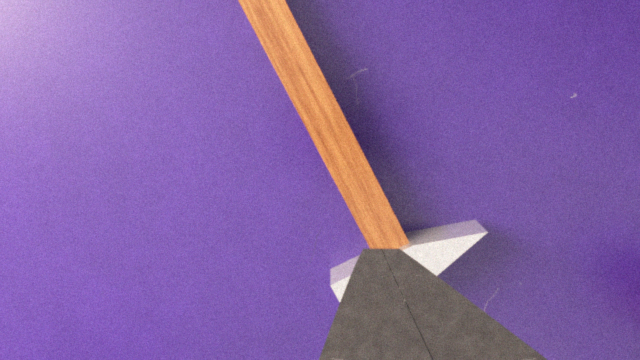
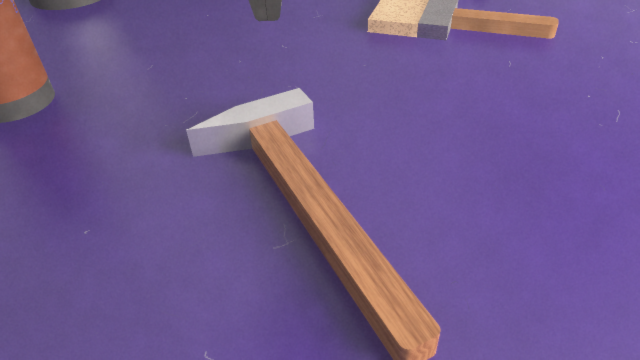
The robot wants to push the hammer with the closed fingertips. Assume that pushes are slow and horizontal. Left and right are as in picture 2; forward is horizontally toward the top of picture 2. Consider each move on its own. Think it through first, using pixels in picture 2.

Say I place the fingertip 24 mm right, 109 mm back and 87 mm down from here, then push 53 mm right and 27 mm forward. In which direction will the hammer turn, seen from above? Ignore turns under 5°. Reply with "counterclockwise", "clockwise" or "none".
Center of mass: (268, 131)
Path: (325, 314) to (438, 263)
Looking along the push, its line passes 140 mm right of the center of mass.
Pushing on the right turns it counterclockwise.
Answer: counterclockwise

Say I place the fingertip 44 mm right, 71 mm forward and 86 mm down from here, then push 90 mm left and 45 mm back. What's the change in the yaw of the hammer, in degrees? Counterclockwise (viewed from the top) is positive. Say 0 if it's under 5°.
Center of mass: (268, 131)
Path: (351, 94) to (216, 135)
Looking along the push, its line passes 12 mm right of the center of mass.
Pushing on the right turns it counterclockwise.
Answer: 46

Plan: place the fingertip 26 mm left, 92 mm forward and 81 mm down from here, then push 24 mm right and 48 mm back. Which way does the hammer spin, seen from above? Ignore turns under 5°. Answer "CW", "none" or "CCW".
Center of mass: (268, 131)
Path: (255, 76) to (284, 111)
Looking along the push, its line passes 15 mm left of the center of mass.
Pushing on the left turns it clockwise.
Answer: CW
